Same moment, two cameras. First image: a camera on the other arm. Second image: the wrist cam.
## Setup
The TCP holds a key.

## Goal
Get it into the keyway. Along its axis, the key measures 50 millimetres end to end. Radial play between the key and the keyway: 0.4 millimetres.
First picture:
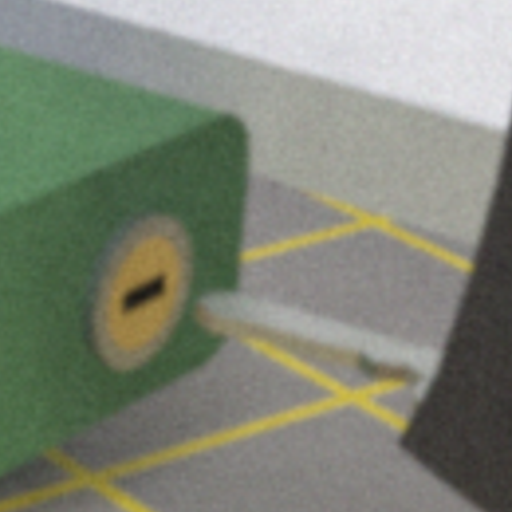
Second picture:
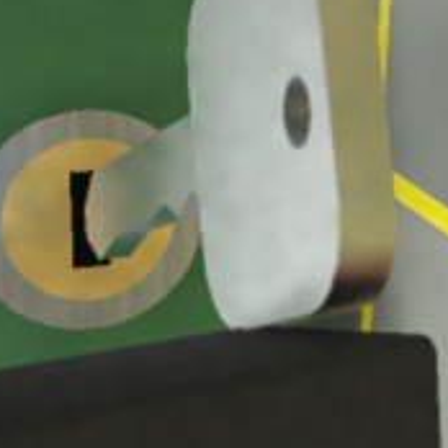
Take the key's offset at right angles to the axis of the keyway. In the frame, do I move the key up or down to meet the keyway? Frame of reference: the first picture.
down

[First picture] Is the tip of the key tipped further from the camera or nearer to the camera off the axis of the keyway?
nearer

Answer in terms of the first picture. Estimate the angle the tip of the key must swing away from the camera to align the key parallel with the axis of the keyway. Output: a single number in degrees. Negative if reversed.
9

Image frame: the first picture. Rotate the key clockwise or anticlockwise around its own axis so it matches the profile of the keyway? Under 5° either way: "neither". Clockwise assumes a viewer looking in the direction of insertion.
neither

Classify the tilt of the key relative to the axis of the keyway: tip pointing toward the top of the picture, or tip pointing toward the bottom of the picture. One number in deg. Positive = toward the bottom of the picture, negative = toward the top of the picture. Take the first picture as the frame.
2
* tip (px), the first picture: [200, 306]
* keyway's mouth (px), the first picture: [143, 293]
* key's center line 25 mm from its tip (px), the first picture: [410, 369]
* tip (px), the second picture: [101, 222]
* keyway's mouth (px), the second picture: [90, 218]
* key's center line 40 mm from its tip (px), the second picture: [288, 129]
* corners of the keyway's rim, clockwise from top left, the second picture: [69, 171], [107, 169], [110, 265], [72, 269]
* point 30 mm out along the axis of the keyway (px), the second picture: [195, 231]
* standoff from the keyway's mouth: 7.8 mm
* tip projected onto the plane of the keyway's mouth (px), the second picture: [78, 219]
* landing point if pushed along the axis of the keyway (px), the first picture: [144, 286]

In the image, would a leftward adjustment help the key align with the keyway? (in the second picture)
No
